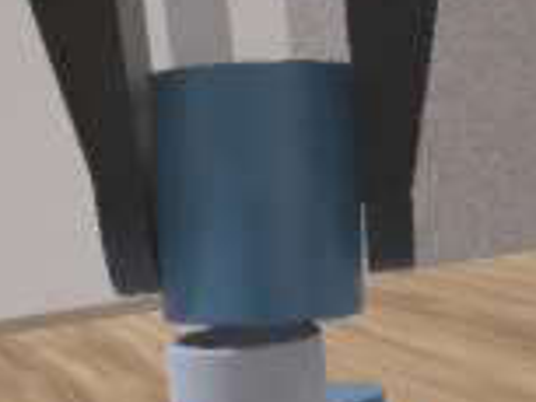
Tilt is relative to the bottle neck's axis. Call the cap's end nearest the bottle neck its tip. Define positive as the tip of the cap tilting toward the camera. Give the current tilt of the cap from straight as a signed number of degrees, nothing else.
5
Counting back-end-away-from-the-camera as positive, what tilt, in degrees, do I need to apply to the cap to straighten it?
-5 degrees
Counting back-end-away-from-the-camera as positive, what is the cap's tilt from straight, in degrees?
5 degrees
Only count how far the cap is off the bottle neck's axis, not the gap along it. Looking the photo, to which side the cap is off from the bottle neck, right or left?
Right
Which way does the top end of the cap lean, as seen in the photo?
Right
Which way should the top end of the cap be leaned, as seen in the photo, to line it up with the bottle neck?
Left
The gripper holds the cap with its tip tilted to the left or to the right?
The tip is tilted to the left.
